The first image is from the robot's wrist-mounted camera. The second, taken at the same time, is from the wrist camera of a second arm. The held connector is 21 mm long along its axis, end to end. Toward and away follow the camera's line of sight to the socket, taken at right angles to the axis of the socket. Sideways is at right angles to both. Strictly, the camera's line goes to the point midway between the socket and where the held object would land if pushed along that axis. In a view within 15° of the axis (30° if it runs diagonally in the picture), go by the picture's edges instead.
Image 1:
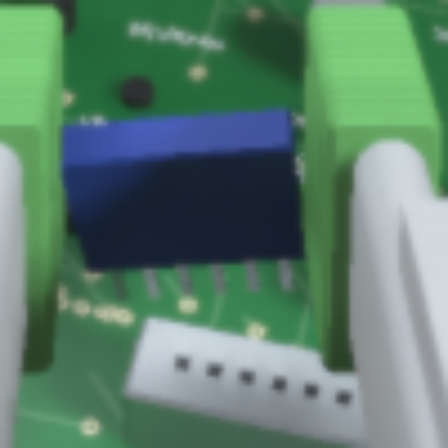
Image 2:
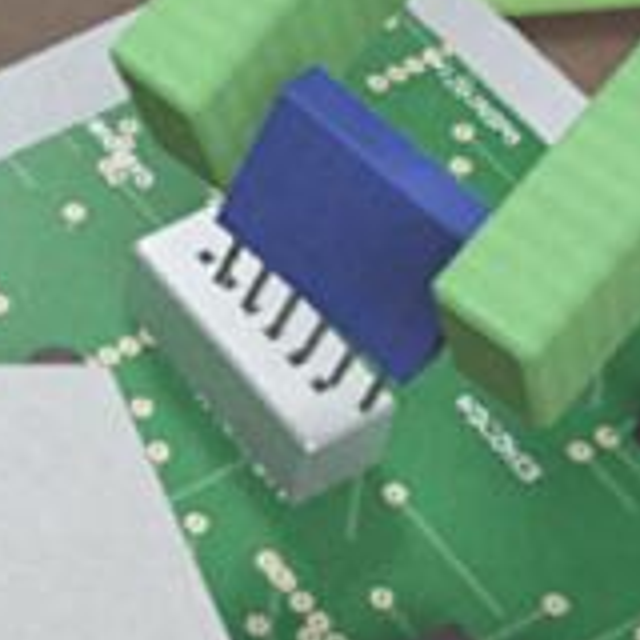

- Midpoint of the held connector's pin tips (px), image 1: [204, 290]
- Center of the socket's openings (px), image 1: [262, 379]
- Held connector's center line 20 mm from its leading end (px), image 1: [176, 143]
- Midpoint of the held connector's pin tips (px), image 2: [290, 343]
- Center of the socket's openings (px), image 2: [262, 319]
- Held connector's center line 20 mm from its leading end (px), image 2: [396, 166]
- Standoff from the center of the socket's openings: 6 mm
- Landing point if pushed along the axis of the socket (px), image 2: [276, 393]
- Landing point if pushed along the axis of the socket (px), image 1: [201, 334]

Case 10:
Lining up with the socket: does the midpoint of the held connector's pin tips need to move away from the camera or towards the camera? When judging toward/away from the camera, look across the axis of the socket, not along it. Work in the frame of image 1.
Towards

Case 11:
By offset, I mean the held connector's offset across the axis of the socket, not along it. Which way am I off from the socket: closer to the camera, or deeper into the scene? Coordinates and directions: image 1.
Deeper into the scene.

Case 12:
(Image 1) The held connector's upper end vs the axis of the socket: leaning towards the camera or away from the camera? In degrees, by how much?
Towards, 6°

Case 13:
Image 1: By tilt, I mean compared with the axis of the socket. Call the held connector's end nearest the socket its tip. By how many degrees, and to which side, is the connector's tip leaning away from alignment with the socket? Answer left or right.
7 degrees, right

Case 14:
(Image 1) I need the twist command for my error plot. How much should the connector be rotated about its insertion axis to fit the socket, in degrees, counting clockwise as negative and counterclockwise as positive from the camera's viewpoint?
-13°
